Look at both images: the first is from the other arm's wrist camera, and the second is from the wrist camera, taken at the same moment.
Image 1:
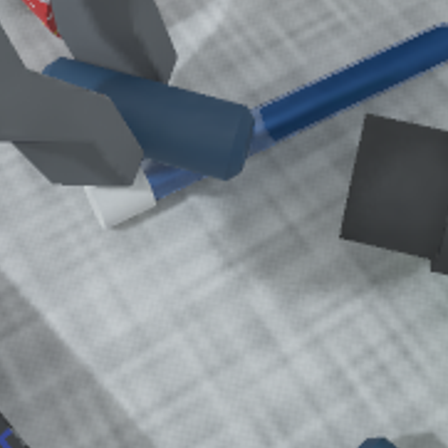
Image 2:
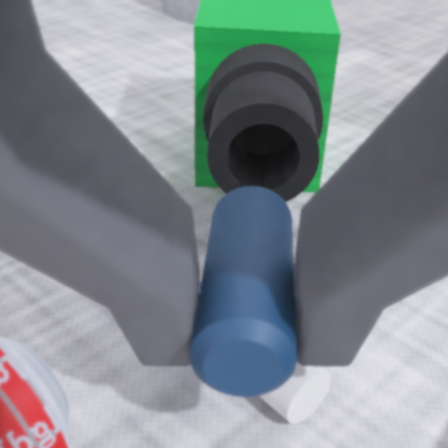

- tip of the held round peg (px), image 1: (247, 146)
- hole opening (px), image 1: (352, 175)
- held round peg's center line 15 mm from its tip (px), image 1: (170, 125)
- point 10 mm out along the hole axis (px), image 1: (298, 162)
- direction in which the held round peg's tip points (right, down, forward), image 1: [0.96, 0.25, -0.12]
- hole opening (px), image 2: (263, 157)
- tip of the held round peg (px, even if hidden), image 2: (252, 217)
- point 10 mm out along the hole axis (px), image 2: (263, 182)
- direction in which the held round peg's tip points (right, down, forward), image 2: [0.04, -0.61, 0.79]
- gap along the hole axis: 20.1 mm
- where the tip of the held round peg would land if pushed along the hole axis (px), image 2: (253, 164)
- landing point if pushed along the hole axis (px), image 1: (354, 170)
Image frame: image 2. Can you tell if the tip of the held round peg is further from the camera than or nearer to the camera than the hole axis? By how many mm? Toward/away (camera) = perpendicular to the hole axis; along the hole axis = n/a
1.5 mm further
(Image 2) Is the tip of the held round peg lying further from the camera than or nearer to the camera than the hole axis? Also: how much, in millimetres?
1.5 mm further
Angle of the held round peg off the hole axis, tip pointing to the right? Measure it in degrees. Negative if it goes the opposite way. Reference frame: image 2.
1
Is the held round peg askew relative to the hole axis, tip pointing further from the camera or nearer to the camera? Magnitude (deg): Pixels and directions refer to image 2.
2° further
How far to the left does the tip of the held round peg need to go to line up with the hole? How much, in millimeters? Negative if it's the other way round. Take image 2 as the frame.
-2.0
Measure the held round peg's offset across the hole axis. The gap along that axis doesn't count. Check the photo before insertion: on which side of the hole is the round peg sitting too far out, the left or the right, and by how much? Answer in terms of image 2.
The left, 2.0 mm
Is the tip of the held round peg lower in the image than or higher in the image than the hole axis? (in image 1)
higher
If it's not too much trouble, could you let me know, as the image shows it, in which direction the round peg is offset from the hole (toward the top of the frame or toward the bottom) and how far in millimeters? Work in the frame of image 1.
Toward the top of the frame, 0.9 mm
